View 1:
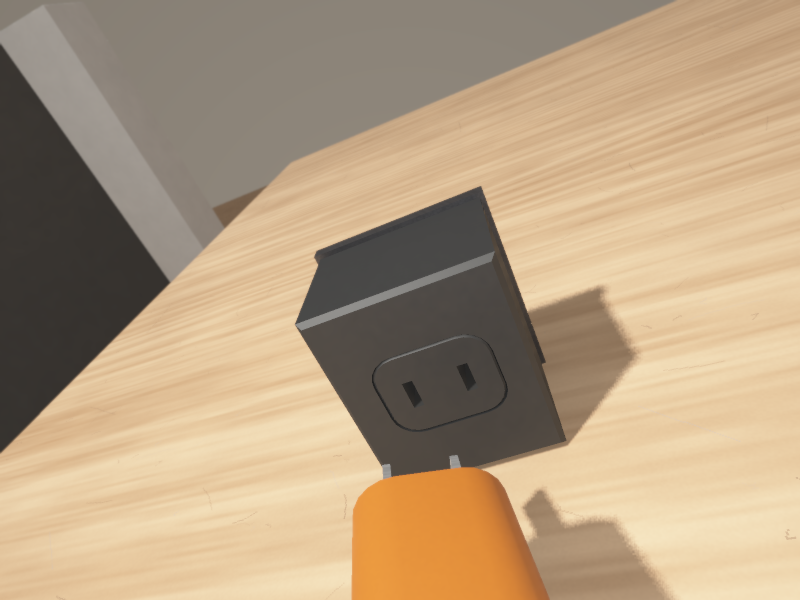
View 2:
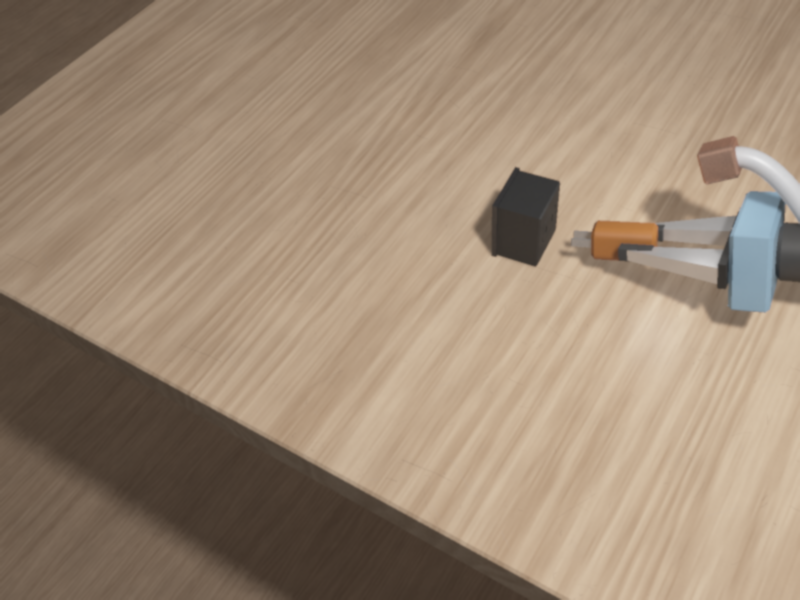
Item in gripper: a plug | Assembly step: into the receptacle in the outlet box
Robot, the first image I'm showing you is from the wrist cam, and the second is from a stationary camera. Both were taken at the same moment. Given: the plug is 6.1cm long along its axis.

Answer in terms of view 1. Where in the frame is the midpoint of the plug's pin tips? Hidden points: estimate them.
(421, 472)
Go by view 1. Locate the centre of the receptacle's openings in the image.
(440, 386)
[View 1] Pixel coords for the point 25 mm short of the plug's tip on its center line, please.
(440, 577)
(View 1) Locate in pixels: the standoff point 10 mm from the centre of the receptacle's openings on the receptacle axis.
(441, 417)
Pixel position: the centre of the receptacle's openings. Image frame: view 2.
(549, 223)
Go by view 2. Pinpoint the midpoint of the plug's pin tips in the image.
(572, 238)
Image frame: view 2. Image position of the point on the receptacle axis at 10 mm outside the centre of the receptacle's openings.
(561, 227)
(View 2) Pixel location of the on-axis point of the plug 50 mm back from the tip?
(640, 242)
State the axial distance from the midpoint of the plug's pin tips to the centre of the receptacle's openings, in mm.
20.6 mm
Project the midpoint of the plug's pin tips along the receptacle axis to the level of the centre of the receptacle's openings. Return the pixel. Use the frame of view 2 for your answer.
(546, 230)
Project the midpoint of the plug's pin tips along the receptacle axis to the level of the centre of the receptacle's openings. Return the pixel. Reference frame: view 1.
(421, 402)
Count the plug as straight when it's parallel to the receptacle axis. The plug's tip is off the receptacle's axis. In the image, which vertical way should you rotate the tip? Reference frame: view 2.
Up
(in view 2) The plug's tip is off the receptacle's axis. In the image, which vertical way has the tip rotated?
Down
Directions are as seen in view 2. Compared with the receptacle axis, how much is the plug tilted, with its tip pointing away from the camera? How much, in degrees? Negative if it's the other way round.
-1.5
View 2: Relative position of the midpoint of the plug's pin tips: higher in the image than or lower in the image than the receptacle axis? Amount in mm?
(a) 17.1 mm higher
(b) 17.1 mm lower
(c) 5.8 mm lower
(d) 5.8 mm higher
c
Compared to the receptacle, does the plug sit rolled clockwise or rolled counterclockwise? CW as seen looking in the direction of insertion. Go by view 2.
clockwise
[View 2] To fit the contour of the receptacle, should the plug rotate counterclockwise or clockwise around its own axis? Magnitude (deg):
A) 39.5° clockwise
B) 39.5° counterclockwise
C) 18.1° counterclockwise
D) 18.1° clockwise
C
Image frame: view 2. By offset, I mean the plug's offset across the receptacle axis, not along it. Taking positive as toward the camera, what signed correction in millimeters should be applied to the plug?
-1.8 mm
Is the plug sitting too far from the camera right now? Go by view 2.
No
